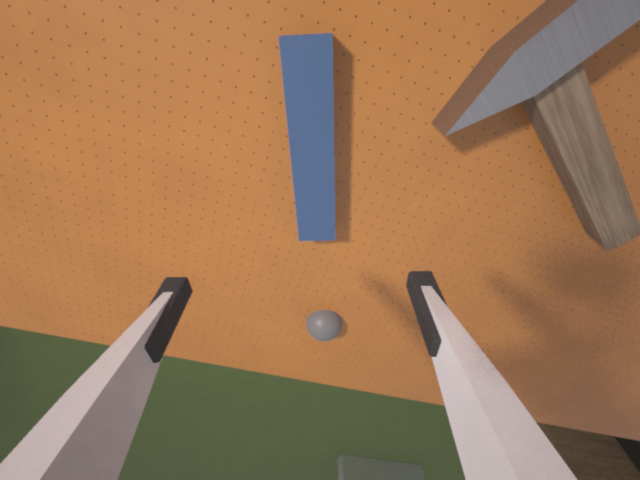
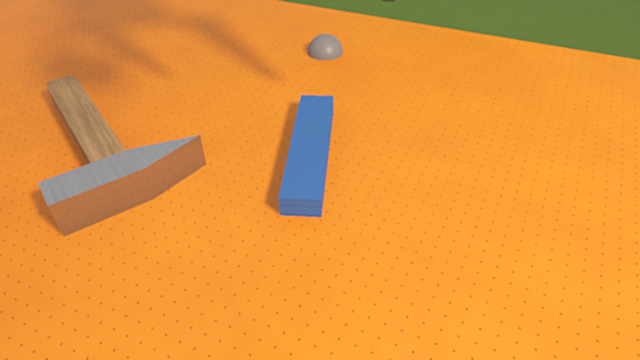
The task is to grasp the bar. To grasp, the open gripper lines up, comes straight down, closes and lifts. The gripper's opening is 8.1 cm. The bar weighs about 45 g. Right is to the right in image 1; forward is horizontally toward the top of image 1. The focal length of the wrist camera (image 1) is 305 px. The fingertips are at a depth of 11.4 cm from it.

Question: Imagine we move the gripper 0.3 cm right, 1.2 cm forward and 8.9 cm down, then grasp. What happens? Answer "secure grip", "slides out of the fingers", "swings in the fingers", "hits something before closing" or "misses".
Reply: misses

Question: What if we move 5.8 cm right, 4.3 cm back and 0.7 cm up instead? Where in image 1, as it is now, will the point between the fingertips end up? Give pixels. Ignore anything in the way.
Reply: [433, 363]

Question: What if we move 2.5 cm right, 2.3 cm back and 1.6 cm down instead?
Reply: [355, 293]
